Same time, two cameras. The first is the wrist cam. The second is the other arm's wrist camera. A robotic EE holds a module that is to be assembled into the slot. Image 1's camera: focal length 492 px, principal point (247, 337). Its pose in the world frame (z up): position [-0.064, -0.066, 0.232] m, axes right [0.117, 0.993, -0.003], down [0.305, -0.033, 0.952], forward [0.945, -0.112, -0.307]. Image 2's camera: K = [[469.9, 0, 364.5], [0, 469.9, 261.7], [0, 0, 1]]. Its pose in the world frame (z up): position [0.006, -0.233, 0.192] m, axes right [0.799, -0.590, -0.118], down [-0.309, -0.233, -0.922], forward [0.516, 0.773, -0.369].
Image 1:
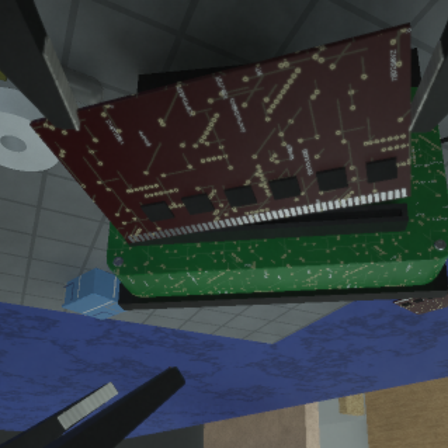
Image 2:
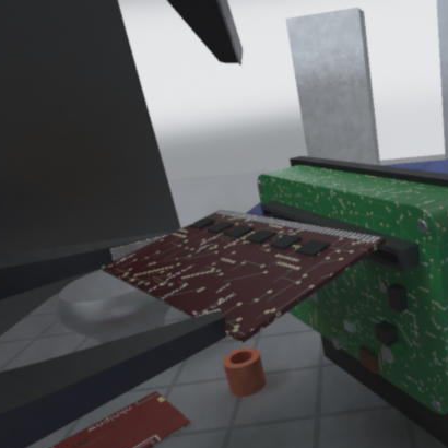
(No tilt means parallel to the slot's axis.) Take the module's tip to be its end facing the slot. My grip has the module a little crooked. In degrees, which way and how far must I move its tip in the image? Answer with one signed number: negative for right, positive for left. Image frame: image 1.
9°

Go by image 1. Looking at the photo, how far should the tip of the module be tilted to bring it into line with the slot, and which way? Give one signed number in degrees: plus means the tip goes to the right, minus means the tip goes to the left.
-9°
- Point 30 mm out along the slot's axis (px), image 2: (244, 254)
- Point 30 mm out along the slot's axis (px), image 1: (252, 167)
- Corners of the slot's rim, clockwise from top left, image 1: (131, 224), (398, 208), (399, 216), (131, 232)
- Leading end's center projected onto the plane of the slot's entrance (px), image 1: (261, 236)

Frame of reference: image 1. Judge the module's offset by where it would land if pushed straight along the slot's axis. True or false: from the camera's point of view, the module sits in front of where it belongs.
True

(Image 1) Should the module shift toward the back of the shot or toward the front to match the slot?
Toward the back
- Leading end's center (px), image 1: (258, 220)
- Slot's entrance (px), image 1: (261, 220)
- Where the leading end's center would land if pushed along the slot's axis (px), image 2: (314, 214)

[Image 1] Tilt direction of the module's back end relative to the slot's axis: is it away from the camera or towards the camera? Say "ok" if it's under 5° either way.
Away

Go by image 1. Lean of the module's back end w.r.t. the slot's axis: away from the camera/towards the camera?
Away
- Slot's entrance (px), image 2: (316, 231)
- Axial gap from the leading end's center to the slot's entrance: 11 mm
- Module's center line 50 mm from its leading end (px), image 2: (165, 291)
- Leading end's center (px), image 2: (288, 222)
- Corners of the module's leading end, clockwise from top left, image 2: (224, 209), (379, 236), (380, 240), (225, 213)
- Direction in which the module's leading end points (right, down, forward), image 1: [0.29, 0.43, 0.86]

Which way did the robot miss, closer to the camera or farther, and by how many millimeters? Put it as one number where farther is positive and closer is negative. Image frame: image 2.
-2 mm
